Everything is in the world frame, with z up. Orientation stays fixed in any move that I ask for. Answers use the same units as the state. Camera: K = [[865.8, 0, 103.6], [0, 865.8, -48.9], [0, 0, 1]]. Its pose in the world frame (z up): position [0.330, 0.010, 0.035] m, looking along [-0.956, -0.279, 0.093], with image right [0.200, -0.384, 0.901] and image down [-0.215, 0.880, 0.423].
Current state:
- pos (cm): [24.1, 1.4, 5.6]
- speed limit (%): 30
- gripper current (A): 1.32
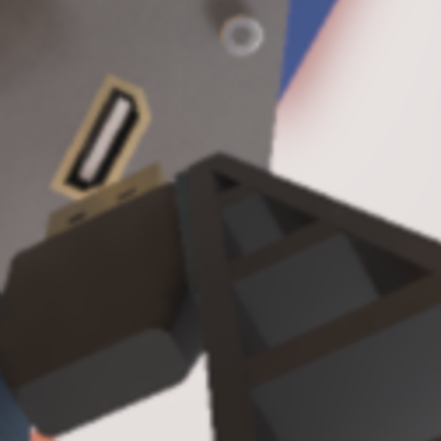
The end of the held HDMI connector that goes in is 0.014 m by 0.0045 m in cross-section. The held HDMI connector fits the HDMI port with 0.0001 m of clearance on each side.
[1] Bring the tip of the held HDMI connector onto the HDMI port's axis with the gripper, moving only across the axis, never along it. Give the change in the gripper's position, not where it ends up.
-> [0.1, -0.2, -0.2]
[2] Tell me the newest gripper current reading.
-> 1.32 A
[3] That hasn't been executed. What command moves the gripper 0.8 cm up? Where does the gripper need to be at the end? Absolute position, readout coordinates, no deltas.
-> [24.1, 1.4, 6.4]
